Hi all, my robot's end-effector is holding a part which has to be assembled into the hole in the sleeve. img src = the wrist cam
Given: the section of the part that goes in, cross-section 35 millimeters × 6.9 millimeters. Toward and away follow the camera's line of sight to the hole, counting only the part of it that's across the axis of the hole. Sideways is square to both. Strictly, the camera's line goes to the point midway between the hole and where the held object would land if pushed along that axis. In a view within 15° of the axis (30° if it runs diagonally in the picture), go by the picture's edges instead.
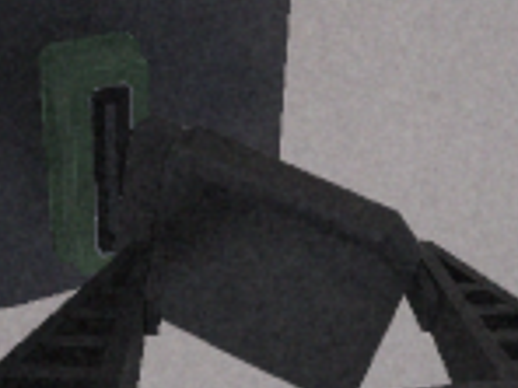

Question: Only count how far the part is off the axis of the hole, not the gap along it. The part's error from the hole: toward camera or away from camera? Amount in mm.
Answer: Toward camera, 2.4 mm.

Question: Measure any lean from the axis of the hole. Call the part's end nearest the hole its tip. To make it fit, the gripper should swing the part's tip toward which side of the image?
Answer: Right

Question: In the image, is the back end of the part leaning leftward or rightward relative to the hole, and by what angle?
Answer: Rightward, 20°

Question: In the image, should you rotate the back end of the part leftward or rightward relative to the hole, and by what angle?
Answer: Leftward, 20°

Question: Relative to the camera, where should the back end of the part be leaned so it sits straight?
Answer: Toward the camera

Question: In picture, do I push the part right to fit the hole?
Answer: Yes
